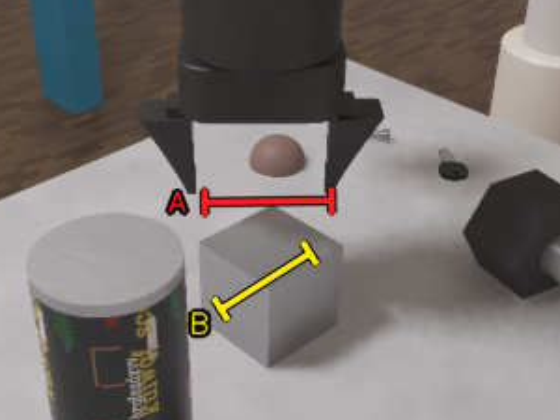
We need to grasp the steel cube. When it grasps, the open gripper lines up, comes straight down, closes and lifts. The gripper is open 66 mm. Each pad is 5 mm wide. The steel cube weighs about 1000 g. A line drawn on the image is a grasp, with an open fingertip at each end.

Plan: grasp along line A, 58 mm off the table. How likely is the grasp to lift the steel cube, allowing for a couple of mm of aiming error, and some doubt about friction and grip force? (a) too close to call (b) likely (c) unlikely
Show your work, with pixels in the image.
Open fingertips: [204, 202] and [331, 200]
Way in: clear.
Between the pads: nothing. They close 7 mm short of it.
Answer: c
